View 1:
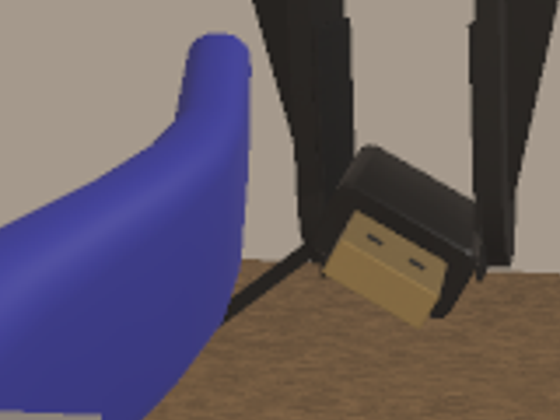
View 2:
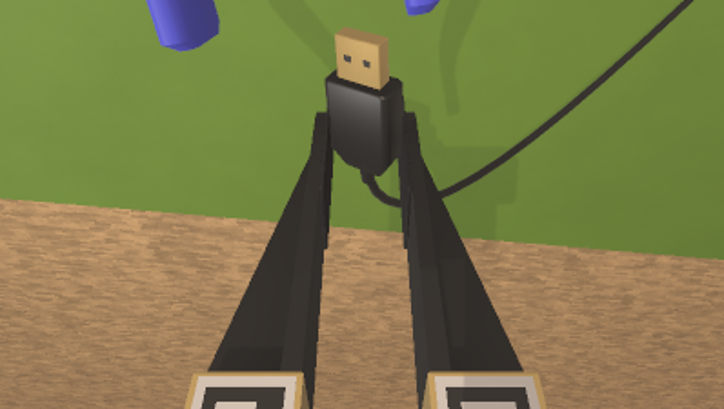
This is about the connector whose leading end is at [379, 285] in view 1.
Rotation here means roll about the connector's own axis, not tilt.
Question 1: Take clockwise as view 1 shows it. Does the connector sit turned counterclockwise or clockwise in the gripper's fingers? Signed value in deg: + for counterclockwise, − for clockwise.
-31.2
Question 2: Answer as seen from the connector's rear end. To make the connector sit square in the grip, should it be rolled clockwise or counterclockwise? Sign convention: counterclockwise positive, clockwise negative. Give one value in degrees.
-31.2
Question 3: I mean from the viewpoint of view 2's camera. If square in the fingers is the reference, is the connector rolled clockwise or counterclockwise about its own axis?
clockwise
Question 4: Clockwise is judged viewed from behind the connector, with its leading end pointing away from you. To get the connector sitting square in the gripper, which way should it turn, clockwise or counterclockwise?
clockwise
